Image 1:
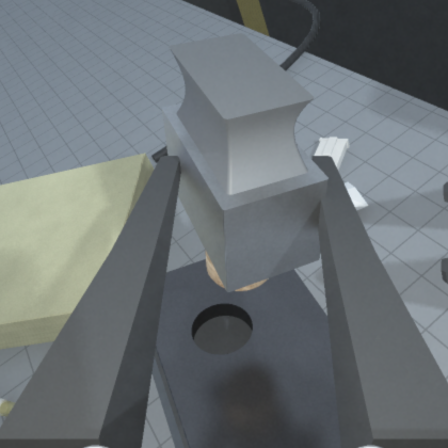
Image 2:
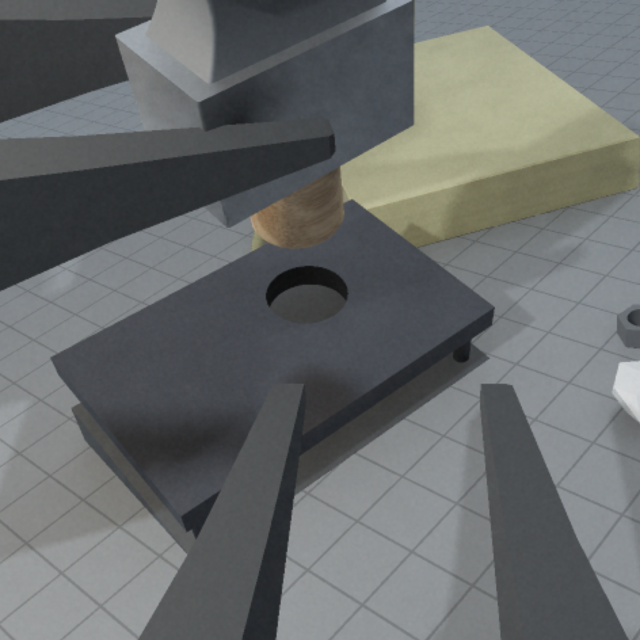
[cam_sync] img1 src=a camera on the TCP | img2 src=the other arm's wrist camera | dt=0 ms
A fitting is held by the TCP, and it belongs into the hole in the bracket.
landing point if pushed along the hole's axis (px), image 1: (245, 331)
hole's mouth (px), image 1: (222, 327)
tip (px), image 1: (240, 265)
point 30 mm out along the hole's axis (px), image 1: (215, 271)
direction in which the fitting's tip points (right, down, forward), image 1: [0.00, 0.80, 0.59]
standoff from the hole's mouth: 34 mm
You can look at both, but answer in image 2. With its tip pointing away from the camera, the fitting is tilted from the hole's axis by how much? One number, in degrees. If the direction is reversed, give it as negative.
3
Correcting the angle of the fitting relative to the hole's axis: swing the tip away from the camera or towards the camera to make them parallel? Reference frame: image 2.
towards
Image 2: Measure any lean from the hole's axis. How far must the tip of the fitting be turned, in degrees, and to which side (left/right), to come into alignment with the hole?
2 degrees, left
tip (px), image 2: (298, 217)
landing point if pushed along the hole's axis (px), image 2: (307, 316)
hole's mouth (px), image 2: (307, 293)
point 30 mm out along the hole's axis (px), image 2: (299, 208)
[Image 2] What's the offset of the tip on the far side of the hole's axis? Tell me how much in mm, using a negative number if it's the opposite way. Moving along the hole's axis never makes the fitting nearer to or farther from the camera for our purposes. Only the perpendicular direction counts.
-9
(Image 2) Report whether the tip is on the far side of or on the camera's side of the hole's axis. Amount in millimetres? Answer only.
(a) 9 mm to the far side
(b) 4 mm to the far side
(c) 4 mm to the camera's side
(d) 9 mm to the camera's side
d
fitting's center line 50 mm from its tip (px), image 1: (237, 141)
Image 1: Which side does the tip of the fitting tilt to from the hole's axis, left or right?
left
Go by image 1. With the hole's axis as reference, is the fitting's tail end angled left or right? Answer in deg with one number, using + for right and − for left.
2
